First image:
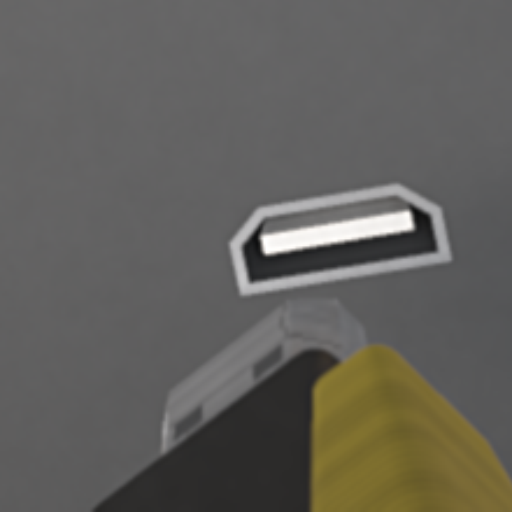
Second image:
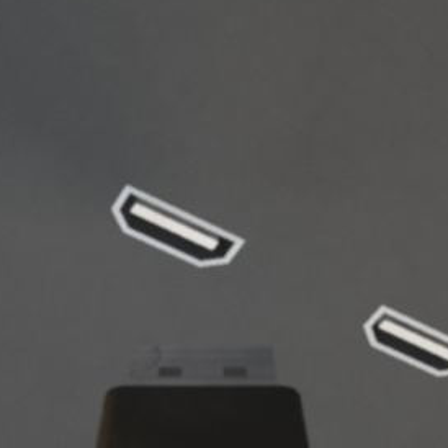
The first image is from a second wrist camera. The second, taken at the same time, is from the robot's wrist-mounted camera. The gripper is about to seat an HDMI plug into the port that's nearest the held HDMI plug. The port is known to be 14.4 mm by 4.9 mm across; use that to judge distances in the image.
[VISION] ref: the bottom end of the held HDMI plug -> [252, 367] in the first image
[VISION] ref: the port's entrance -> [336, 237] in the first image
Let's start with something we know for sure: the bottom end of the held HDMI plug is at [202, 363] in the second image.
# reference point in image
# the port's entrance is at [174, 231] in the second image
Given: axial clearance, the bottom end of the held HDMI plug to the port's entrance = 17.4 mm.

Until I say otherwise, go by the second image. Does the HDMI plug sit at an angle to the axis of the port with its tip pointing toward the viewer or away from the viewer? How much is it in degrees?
12° away
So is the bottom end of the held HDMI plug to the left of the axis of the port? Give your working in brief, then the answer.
Tip at [202, 363], port at [174, 231]
Gap along the axis ≈ 17.4 mm
Pushed straight in, it lands at [209, 248]
Its miss has a component of 36.7 px to the right
Scale that way ≈ 8.31 px/mm
Offset = 36.7 / 8.31 = 4.4 mm
Answer: no
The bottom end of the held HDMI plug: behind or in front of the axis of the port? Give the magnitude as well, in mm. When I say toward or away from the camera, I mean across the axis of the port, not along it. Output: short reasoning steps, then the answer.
The second image: tip at [202, 363], port at [174, 231]
The first image: tip at [252, 367], port at [336, 237]
Let g be the gap along the axis, d the offset away from the second image's camera, and s the offset to the right in the second image
s ≈ 4.4 mm
In the second image it looks 12.6 mm out along the axis: 0.64 g + 0.77 d - 0.03 s = 12.6
In the first image it looks 7.9 mm out along the axis: 0.39 g - 0.72 d + 0.58 s = 7.9
Solving: g = 17.5 mm, d = 2.0 mm
Answer: 2.0 mm behind
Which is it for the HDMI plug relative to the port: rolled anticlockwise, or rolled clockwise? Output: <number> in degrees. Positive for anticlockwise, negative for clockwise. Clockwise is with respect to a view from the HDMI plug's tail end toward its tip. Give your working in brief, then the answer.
Across its tip, its midline runs from [133, 363] to [271, 363]
Matched to the port, that would run from [141, 334] to [262, 392]
So it's rolled about 29° anticlockwise
Answer: 29
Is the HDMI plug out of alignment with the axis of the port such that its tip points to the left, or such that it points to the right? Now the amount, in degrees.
2° left
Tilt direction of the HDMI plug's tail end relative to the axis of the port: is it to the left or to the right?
right
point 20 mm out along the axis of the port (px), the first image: [330, 377]
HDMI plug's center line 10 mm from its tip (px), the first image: [255, 493]
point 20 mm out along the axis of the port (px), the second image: [157, 365]
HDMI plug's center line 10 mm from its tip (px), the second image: [202, 436]
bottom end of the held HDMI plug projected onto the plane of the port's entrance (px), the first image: [271, 247]
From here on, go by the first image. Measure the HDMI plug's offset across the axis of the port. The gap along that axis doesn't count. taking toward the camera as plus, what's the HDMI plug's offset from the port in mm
-1.4 mm
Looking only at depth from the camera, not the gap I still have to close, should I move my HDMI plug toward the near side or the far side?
Toward the near side.
